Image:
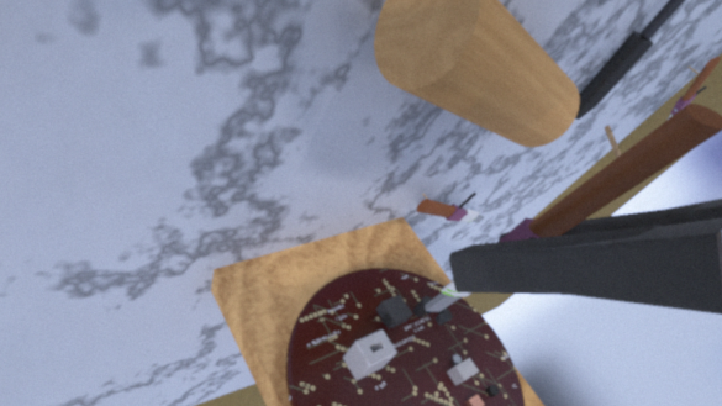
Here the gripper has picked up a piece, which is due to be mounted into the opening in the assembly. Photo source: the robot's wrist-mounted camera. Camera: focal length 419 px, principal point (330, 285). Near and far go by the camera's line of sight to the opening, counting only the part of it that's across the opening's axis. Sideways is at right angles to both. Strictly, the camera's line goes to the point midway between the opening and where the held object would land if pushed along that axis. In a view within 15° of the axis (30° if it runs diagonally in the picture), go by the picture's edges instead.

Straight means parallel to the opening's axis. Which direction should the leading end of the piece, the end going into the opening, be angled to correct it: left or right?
right
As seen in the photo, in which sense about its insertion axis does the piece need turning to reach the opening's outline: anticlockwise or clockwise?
anticlockwise
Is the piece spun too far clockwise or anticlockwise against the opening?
clockwise
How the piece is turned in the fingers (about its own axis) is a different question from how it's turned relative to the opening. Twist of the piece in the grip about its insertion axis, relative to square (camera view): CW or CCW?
CW
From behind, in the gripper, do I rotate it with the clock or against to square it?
against
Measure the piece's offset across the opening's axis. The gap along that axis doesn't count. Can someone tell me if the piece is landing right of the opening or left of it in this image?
It's landing right of it.
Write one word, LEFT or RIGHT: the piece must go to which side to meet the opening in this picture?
LEFT
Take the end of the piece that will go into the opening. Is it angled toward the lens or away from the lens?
Away from the lens
